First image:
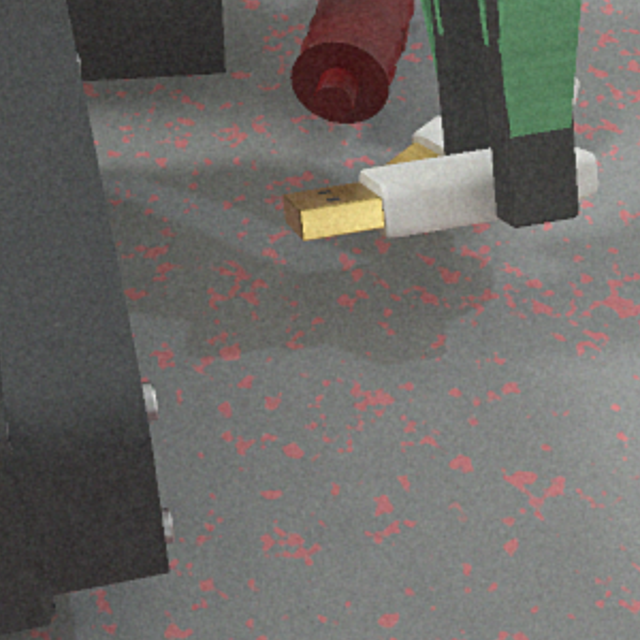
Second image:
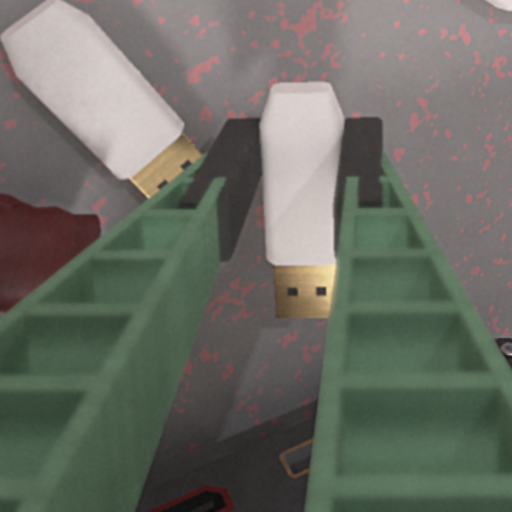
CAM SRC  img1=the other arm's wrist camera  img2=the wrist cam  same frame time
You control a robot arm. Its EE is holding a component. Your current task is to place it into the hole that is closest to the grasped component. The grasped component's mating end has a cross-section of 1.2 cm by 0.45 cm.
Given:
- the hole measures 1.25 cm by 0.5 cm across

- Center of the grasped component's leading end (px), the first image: [292, 217]
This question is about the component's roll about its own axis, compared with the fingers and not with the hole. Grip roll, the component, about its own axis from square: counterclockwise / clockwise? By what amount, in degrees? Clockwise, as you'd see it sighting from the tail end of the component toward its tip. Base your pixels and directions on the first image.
0 deg
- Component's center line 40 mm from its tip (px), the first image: [556, 172]
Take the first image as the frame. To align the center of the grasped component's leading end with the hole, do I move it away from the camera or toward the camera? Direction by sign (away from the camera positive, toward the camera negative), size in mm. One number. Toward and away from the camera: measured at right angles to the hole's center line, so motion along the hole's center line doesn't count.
-2.4
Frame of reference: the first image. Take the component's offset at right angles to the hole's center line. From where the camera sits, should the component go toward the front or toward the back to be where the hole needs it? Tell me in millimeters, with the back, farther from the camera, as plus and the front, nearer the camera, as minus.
-2.4 mm
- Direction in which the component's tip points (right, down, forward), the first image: [-0.98, 0.17, -0.11]
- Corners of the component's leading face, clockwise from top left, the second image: [278, 304], [341, 303], [340, 318], [275, 319]
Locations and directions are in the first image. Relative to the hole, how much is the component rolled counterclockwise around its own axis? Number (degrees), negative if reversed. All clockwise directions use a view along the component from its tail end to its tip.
-30
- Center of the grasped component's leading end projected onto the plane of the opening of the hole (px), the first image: [107, 248]
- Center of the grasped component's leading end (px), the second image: [309, 311]
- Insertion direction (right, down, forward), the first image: [-0.98, 0.17, -0.10]
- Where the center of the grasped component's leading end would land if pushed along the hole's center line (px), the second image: [312, 433]
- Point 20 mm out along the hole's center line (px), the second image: [316, 358]
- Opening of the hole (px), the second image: [318, 451]
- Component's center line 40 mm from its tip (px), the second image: [301, 109]
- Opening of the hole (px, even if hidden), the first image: [103, 222]
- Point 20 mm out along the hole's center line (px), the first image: [243, 198]
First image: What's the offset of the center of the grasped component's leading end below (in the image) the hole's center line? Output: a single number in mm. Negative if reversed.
3.8
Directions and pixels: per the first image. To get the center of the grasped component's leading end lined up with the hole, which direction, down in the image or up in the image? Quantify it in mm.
Up, 3.8 mm
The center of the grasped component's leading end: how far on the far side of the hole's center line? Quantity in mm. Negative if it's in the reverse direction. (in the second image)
4.4
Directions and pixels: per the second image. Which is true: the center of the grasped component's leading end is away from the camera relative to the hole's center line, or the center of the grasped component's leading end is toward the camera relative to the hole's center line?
Away
